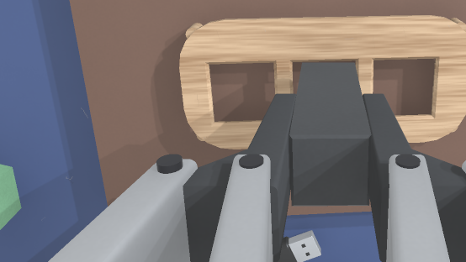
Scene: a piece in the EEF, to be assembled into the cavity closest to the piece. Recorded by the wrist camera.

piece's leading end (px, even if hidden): (328, 86)
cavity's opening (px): (324, 91)
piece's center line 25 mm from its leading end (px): (329, 115)

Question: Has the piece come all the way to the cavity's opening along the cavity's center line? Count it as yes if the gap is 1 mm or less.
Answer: no
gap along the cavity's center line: 6.3 mm
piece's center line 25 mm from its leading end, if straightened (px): (333, 117)
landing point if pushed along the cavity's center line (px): (327, 80)

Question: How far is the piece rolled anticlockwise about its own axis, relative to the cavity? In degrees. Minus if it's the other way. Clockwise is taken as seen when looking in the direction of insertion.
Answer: 0

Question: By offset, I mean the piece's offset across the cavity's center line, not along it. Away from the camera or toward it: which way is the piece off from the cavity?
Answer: toward

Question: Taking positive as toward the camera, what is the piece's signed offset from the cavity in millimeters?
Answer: +4.4 mm

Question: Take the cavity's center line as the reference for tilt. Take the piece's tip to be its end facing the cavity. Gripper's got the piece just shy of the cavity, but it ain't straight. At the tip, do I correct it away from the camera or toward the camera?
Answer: Toward

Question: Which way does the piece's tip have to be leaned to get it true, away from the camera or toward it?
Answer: Toward

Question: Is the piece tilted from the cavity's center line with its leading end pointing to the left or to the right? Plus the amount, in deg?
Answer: 3° right

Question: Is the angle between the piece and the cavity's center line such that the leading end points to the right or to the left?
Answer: right
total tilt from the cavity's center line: 4°
